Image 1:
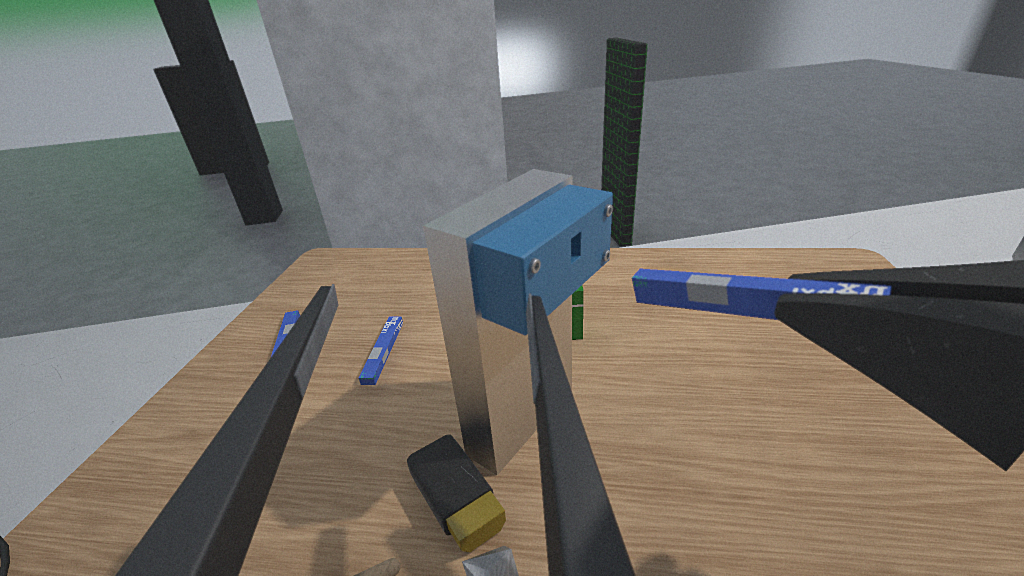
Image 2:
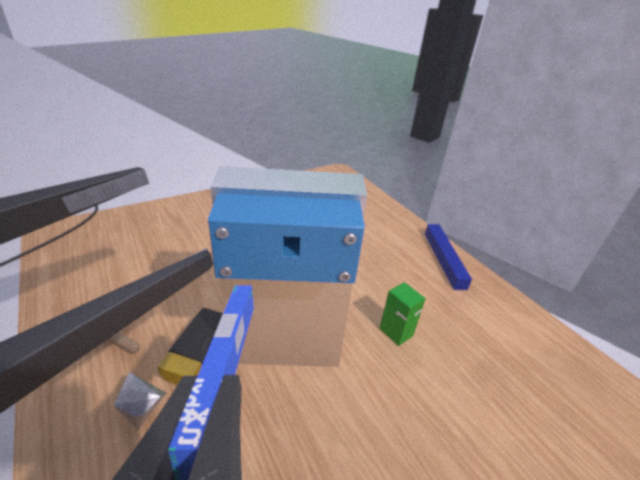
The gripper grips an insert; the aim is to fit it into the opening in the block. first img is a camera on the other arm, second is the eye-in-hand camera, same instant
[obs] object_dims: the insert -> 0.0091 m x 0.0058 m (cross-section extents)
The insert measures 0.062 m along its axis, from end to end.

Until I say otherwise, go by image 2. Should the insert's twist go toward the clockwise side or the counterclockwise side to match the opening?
clockwise

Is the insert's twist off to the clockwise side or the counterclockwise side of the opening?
counterclockwise

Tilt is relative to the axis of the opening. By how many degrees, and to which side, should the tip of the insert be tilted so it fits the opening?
3° to the left

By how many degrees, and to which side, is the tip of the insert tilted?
3° to the right

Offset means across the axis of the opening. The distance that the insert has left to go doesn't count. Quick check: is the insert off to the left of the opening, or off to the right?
It's off to the left.

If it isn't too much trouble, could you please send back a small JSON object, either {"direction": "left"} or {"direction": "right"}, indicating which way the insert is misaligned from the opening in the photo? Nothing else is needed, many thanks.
{"direction": "left"}

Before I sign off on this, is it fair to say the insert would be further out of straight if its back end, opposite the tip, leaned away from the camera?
No
